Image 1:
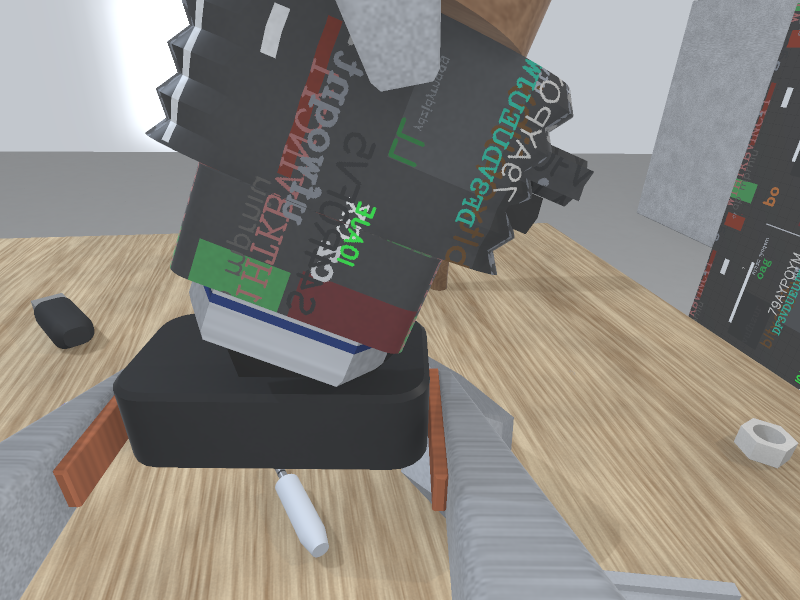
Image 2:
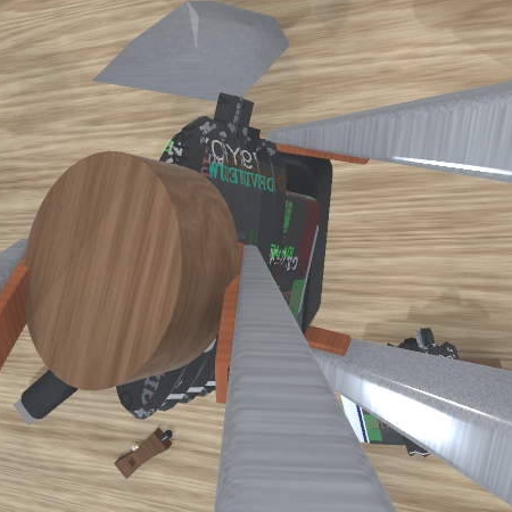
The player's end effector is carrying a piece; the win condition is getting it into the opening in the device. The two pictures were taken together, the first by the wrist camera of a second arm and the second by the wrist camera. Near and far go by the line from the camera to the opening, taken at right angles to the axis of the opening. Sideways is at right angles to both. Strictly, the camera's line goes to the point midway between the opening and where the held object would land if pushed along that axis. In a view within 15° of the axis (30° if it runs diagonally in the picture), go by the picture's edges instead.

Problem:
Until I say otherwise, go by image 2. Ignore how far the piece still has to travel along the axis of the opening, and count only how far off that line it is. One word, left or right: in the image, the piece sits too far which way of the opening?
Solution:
right

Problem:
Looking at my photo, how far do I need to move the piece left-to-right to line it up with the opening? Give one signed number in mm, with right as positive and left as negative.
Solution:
-8.6 mm

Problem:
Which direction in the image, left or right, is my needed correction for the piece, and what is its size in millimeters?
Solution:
Left, 8.6 mm

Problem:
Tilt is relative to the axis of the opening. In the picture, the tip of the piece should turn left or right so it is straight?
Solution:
left

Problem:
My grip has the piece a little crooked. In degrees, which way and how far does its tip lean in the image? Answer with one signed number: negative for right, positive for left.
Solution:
-20°

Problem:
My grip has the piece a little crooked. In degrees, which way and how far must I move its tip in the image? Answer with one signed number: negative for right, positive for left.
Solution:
20°

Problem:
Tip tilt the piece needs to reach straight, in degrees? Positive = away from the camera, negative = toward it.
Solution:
-14°

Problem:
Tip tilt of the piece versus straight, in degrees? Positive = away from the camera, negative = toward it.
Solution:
+14°
